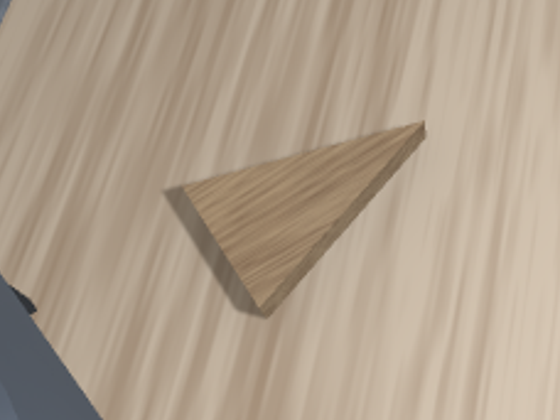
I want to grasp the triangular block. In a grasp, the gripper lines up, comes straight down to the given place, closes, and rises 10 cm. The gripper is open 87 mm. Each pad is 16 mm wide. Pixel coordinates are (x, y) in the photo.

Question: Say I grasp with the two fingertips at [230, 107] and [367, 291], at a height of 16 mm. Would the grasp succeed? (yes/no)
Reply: no
